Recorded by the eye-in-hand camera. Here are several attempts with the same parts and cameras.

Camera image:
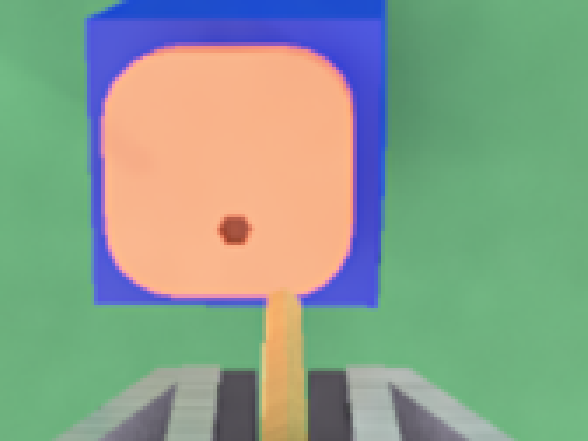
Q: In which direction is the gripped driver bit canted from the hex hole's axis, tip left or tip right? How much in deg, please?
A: 4° left
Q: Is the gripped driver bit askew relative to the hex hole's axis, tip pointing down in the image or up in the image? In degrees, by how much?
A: 3° down
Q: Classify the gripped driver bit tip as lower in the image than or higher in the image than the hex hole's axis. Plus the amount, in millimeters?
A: 2 mm lower
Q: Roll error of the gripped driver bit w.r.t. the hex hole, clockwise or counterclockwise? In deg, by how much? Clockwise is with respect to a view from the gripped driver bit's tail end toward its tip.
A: 23° counterclockwise
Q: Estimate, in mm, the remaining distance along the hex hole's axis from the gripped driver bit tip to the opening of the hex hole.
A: Unclear when looking along the axis: roughly 5 to 25 mm. A side view would help.

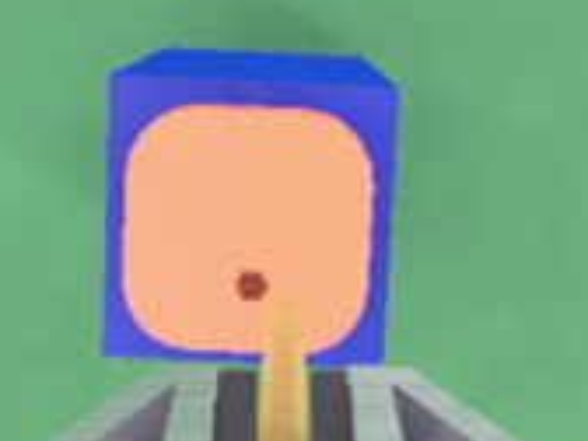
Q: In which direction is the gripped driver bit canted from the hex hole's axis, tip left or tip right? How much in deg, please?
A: 0°
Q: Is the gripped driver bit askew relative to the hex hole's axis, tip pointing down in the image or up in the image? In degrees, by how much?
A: 1° down
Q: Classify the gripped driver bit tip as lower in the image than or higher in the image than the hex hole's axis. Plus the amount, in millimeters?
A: 1 mm higher
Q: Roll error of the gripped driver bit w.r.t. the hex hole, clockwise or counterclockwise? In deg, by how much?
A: 4° counterclockwise
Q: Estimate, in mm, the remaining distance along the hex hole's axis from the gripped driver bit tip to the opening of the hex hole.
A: Unclear when looking along the axis: roughly 7 to 26 mm. A side view would help.

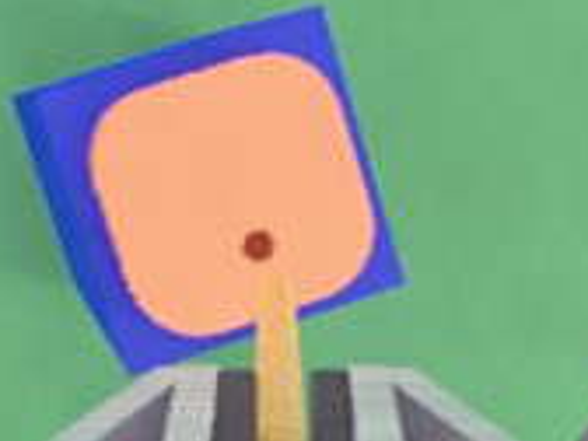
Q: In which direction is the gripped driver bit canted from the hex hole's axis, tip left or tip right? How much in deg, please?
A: 9° right
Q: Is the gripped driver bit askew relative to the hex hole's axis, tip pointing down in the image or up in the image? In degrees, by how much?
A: 5° up
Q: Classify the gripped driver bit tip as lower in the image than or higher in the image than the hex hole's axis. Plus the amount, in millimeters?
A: 3 mm lower
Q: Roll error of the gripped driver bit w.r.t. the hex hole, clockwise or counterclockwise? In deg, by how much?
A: 20° clockwise
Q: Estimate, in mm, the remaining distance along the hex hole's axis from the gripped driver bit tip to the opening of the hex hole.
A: Unclear when looking along the axis: roughly 1 to 20 mm. A side view would help.
